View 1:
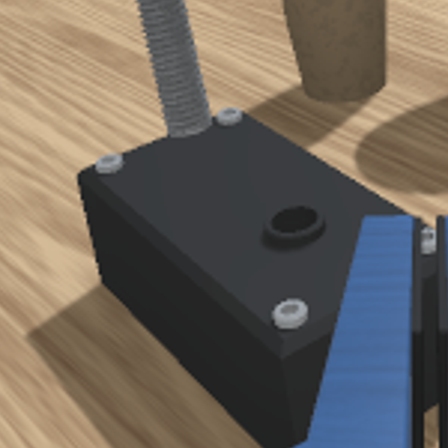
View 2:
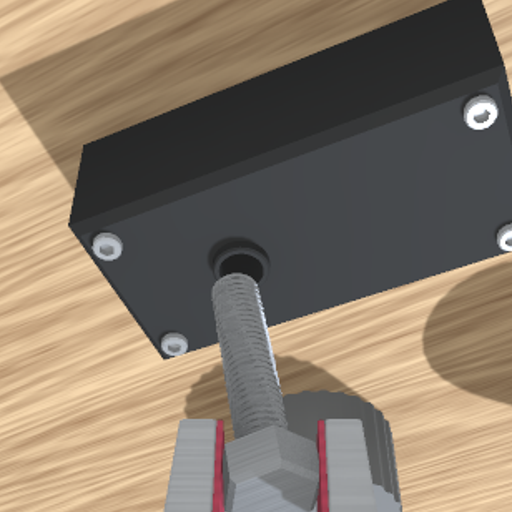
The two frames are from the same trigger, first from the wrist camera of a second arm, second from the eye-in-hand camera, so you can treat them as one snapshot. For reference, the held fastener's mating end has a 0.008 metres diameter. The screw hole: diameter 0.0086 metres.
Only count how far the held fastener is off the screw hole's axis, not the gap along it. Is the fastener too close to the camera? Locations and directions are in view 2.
Yes.
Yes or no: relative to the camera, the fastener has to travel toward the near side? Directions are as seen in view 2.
No
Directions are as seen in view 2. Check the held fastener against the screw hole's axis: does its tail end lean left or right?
right
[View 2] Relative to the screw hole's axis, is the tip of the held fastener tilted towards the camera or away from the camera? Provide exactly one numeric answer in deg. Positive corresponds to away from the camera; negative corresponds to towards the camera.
2
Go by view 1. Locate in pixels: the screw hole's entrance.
[294, 219]
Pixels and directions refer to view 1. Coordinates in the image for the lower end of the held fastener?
[190, 127]
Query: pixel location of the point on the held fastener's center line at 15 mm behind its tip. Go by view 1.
[170, 44]
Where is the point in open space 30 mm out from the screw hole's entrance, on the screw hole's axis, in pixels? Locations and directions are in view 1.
[270, 69]
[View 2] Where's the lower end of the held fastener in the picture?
[234, 291]
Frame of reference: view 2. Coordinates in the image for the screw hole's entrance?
[241, 271]
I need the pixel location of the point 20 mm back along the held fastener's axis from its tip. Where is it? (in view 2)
[251, 376]
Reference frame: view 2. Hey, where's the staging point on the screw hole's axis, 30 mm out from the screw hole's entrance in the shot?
[241, 386]
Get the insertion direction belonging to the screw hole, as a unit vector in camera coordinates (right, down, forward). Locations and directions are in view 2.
[-0.02, -0.78, 0.63]
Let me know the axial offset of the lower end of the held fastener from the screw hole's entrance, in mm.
23
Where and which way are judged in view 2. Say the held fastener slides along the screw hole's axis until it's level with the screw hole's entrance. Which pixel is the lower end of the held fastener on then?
[235, 207]
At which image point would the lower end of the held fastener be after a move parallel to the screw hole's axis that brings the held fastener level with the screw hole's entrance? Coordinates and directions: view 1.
[211, 241]
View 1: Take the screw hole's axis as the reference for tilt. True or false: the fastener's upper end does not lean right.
true
